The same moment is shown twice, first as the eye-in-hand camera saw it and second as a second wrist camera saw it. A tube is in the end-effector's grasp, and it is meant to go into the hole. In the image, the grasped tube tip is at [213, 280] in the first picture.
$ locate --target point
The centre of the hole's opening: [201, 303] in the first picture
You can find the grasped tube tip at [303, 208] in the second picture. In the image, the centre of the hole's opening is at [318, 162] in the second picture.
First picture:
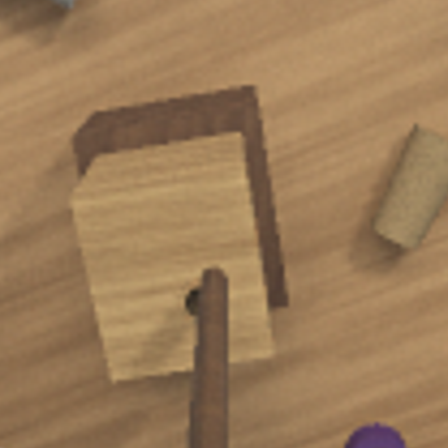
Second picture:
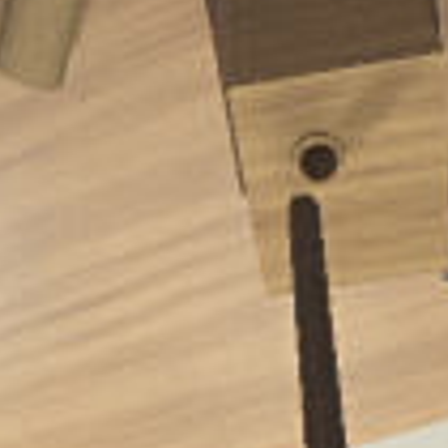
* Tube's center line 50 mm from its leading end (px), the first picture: [210, 367]

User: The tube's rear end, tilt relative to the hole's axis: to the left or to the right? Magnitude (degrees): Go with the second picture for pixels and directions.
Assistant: 0 deg

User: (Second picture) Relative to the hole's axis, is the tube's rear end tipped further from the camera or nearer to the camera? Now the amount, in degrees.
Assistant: 0 deg
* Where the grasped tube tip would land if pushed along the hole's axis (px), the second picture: [302, 195]

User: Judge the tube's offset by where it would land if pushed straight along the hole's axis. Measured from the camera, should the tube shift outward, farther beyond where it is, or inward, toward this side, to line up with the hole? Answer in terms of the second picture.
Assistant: Inward

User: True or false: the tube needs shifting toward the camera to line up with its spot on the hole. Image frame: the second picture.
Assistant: True
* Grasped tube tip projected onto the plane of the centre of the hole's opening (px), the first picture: [214, 274]
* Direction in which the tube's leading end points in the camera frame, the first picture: [-0.01, -0.45, 0.90]

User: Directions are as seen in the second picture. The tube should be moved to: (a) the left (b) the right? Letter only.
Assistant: b

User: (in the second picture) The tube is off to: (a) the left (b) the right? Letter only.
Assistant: a
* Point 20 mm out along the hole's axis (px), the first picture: [199, 334]
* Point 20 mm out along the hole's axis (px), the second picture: [326, 223]
